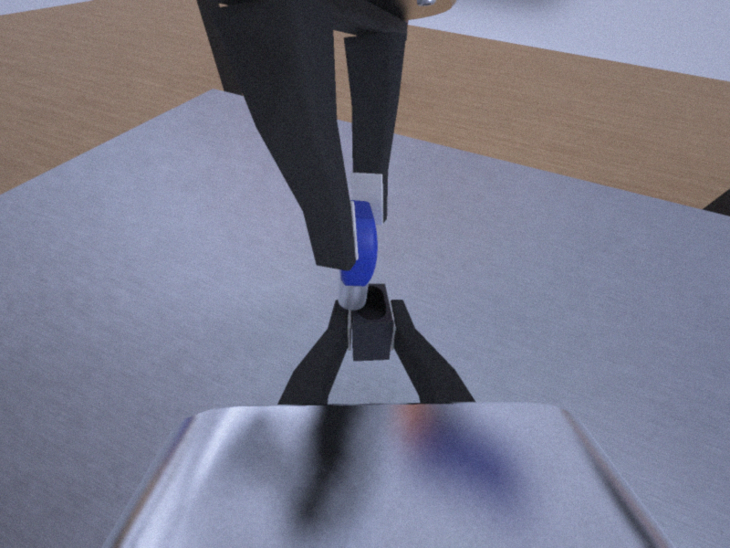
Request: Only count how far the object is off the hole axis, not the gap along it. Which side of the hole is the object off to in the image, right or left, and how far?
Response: Left, 8.9 mm
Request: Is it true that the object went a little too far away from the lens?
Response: Yes
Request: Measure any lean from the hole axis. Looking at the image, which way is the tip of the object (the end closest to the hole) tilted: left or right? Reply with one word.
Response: left
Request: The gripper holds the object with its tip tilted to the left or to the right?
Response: The tip is tilted to the left.
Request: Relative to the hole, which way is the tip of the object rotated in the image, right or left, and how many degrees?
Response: Left, 5 degrees
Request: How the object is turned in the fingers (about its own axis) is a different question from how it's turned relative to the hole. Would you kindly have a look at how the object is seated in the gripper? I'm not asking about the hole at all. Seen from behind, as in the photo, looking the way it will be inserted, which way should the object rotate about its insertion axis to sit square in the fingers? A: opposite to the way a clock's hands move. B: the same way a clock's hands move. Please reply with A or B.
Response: B
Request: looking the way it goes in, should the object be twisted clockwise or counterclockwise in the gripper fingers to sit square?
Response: clockwise
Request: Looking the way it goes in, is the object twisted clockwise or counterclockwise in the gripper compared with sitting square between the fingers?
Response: It's twisted counterclockwise in the gripper.
